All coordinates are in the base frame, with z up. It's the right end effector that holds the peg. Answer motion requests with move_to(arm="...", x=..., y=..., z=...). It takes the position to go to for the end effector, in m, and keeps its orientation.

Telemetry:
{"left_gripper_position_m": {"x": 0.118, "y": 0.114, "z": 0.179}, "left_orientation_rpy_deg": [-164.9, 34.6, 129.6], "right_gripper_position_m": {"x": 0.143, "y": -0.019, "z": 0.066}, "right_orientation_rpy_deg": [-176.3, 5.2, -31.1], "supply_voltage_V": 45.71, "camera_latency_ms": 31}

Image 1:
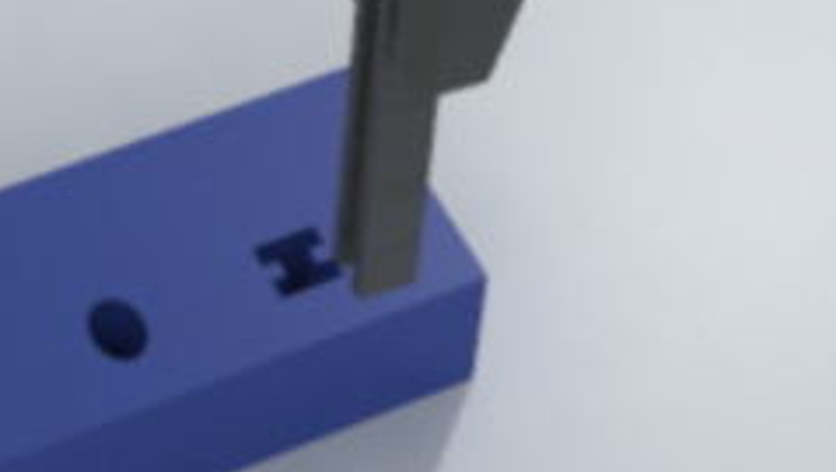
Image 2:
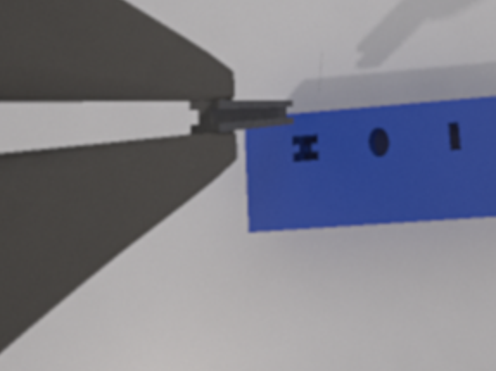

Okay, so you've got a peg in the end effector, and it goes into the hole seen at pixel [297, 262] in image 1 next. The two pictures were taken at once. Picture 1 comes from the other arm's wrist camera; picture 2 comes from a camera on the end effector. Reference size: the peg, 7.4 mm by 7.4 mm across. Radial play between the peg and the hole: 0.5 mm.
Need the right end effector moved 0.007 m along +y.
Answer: move_to(arm="right", x=0.143, y=-0.012, z=0.066)

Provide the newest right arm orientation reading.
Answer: [-176.3, 5.2, -31.1]

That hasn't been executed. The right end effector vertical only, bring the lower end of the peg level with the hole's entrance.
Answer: move_to(arm="right", x=0.143, y=-0.019, z=0.056)
